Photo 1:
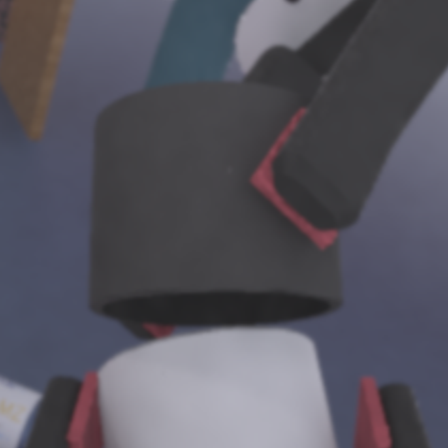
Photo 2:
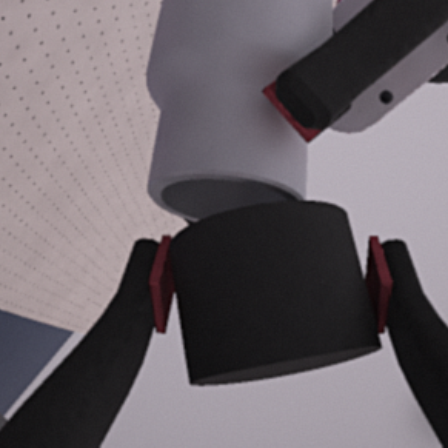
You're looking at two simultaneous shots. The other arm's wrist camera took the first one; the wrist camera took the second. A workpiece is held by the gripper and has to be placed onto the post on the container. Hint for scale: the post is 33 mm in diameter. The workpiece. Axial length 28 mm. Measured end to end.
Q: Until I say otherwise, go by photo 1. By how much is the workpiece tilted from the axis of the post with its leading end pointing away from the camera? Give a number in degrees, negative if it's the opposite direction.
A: 11
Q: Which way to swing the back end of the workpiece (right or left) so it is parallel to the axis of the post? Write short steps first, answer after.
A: Leading end at (215, 311)
20 mm back along its center line: (214, 181)
If it were straight, that would be at (195, 193)
The difference has a component of 19.3 px right
At about 6.46 px/mm, that's 19.3 / 6.46 = 3.0 mm
Its back end leans asin(3.0 / 20) = 9° that way, so its leading end points left
Answer: left
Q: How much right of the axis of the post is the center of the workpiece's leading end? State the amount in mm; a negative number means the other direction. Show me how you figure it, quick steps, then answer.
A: Leading end at (215, 311), post at (205, 363)
Gap along the axis ≈ 5.6 mm
Pushed straight on, it lands at (222, 347)
Its miss has a component of 19.6 px right
Scale that way ≈ 6.81 px/mm
Offset = 19.6 / 6.81 = 2.9 mm
Answer: 2.9
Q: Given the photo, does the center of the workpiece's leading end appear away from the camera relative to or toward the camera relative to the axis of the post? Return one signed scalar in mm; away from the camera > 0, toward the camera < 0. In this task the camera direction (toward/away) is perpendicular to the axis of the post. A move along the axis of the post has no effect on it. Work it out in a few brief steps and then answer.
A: Photo 1: leading end at (215, 311), post at (205, 363)
Photo 2: leading end at (259, 234), post at (225, 204)
Let g be the gap along the axis, d the offset away from photo 1's camera, and s the offset to the right in photo 1
s ≈ 2.9 mm
In photo 1 it looks 7.4 mm out along the axis: 0.96 g - 0.29 d = 7.4
In photo 2 it looks 7.4 mm across the axis (right is positive): -0.87 d + 0.49 s = 7.4
Solving: g = 5.6 mm, d = -6.9 mm
Answer: -6.9
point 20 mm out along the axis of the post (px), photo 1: (185, 246)
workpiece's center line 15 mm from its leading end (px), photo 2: (273, 304)
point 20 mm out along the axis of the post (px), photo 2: (216, 298)
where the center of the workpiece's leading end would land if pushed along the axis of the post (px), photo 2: (261, 209)
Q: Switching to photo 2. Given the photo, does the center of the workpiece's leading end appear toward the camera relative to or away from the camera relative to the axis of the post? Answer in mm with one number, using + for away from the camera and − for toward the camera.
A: 1.1
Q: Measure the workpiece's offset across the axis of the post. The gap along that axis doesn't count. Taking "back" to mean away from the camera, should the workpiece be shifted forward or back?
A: forward
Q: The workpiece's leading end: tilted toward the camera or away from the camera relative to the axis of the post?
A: away
